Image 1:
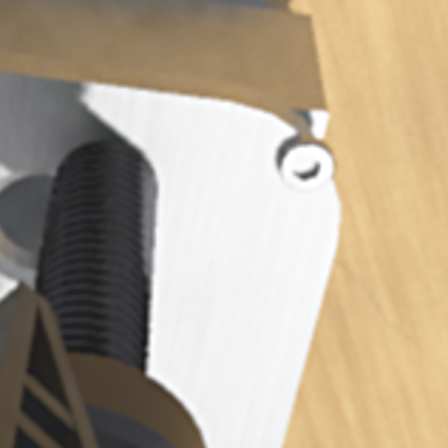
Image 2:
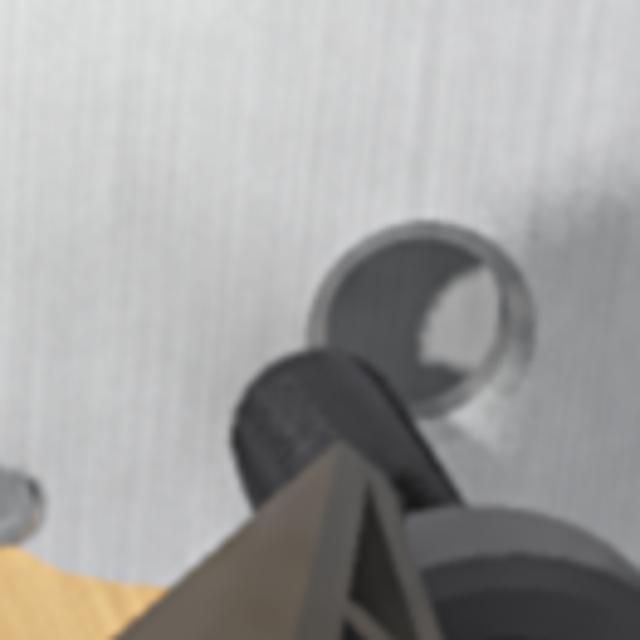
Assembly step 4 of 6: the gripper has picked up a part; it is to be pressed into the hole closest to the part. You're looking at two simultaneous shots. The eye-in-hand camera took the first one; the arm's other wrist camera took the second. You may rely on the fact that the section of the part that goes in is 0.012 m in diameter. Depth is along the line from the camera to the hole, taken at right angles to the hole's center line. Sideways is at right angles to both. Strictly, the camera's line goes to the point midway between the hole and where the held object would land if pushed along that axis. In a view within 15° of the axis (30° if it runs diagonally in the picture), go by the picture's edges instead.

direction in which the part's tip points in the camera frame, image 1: [0.12, -0.58, 0.80]
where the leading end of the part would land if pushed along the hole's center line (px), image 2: (315, 429)
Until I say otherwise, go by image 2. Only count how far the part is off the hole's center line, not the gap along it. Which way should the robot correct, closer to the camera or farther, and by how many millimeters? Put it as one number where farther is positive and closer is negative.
-2 mm
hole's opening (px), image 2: (421, 336)
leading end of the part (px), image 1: (105, 185)
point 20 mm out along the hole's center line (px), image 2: (481, 424)
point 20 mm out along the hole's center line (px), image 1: (24, 322)
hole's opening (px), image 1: (41, 229)
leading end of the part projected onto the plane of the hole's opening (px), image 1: (105, 184)
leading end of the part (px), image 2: (315, 430)
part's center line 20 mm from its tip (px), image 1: (94, 277)
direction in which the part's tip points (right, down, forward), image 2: [-0.12, -0.37, 0.92]
